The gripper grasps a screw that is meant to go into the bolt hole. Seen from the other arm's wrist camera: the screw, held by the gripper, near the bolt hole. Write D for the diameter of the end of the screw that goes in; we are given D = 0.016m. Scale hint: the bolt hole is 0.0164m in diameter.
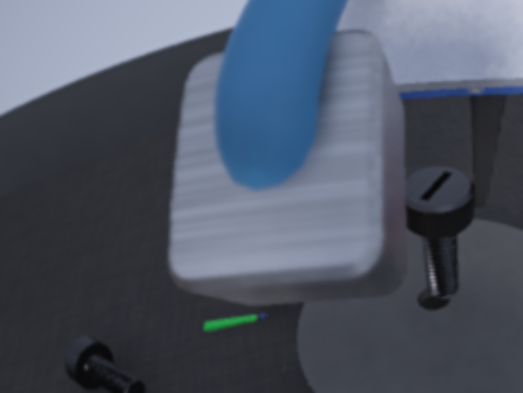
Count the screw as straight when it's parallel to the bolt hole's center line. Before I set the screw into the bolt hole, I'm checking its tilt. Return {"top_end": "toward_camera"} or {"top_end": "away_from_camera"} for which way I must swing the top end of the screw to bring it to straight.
{"top_end": "away_from_camera"}

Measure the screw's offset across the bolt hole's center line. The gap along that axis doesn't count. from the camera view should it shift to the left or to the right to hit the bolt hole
to the left

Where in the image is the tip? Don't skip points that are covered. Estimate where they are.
[443, 287]

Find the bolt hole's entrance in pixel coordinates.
[433, 298]

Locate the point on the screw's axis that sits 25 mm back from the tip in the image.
[440, 249]

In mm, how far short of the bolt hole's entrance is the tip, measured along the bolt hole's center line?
7.4 mm

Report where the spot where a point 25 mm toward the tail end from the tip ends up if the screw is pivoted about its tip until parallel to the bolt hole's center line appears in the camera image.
[439, 247]

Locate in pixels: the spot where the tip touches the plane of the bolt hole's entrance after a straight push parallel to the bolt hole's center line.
[444, 297]

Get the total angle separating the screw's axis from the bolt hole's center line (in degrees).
3
